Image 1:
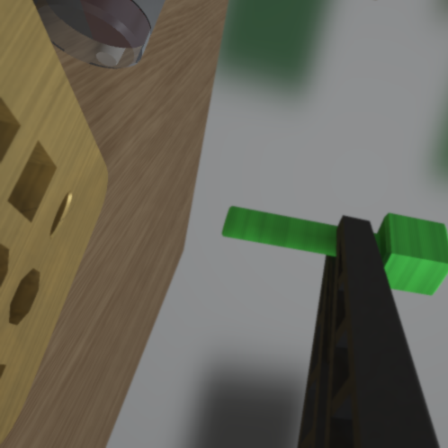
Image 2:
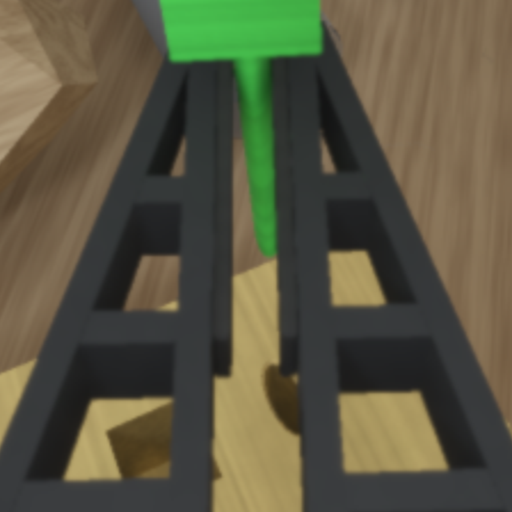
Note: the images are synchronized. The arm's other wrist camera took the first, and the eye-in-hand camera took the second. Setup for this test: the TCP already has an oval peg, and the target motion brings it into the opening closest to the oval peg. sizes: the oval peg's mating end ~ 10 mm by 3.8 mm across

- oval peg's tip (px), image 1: (225, 220)
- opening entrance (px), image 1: (61, 214)
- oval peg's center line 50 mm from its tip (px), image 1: (413, 254)
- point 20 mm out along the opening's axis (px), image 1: (155, 231)
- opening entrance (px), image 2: (286, 396)
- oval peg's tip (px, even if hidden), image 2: (269, 222)
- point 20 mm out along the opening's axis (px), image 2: (288, 326)
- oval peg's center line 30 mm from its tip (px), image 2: (253, 70)
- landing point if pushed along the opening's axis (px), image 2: (268, 357)
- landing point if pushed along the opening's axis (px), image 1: (72, 189)

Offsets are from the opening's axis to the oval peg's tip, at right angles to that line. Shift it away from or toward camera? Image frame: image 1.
Toward

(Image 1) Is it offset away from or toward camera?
Away

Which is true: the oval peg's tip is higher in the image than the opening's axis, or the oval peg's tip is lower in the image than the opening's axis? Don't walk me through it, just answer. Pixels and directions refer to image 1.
higher

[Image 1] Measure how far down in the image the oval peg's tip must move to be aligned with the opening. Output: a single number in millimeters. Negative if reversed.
6

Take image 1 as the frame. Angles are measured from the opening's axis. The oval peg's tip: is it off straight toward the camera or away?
Away, by 4°.

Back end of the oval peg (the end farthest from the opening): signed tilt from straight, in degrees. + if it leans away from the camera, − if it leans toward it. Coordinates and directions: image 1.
-4°

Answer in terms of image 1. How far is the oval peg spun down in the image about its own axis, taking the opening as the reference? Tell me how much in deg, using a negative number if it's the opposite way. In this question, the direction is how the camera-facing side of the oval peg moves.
-23

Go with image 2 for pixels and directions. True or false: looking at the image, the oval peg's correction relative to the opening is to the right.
True

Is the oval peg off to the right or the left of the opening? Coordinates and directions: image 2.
It's off to the left.

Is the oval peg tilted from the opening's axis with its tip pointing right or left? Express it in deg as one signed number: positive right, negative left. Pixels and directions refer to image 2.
3

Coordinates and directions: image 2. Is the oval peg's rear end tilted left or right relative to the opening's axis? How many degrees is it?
left, 3°

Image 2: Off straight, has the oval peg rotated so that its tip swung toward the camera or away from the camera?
Away from the camera
